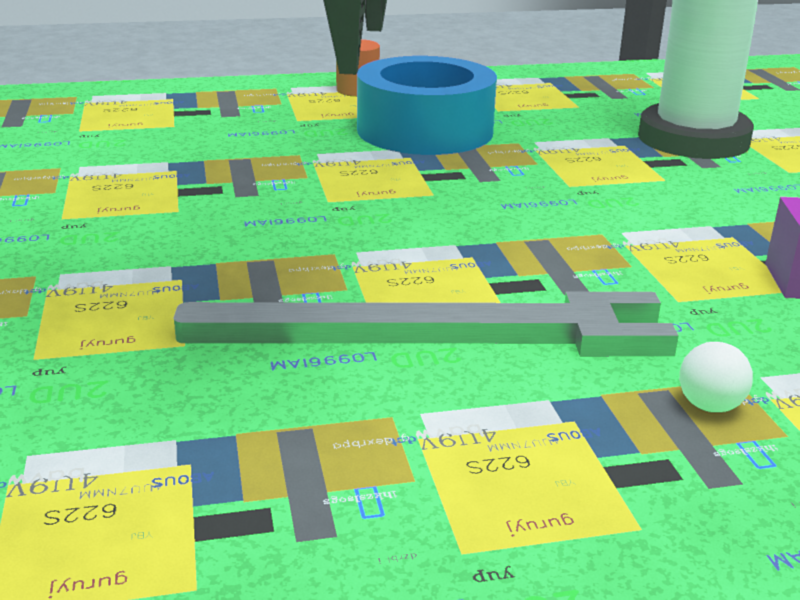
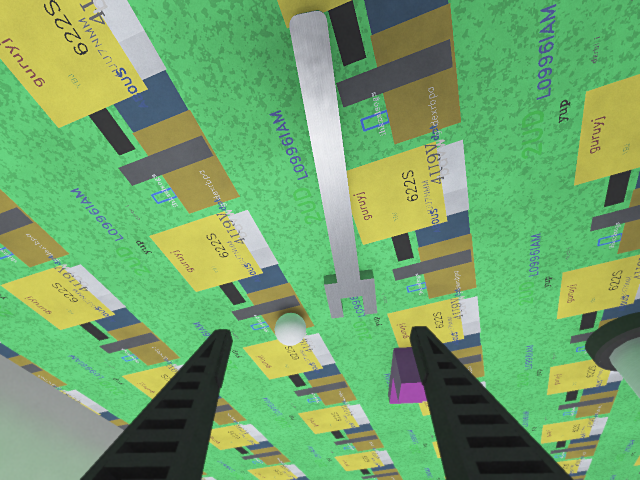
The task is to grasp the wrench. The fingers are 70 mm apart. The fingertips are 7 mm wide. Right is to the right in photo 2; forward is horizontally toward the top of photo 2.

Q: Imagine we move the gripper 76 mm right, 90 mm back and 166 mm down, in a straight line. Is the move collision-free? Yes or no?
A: No
